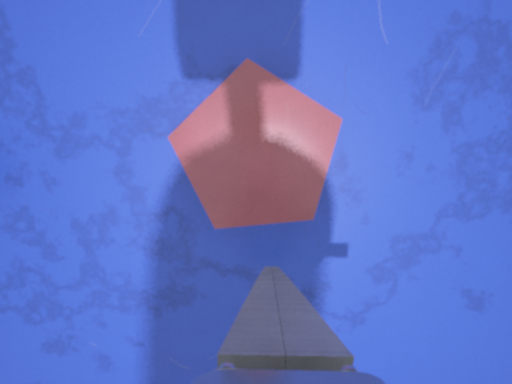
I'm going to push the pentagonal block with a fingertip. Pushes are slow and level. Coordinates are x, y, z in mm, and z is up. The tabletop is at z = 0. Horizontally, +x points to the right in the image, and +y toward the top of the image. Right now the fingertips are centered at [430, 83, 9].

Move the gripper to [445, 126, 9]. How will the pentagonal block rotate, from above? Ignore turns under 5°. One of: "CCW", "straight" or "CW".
CCW
